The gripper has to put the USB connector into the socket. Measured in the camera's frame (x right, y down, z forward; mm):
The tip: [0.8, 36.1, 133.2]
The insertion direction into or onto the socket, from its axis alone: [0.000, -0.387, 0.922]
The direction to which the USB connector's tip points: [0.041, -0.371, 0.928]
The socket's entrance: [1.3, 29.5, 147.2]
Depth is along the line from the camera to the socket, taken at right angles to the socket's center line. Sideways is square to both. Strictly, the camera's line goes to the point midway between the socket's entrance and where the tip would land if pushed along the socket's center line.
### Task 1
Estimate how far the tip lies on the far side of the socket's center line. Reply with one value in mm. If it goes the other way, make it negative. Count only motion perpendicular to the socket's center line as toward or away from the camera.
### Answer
0.7
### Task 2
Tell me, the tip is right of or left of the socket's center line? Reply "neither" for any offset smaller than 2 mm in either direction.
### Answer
neither
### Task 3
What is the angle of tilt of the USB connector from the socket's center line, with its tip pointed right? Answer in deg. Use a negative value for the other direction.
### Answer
2
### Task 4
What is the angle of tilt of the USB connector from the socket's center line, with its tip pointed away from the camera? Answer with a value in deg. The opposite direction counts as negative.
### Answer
1
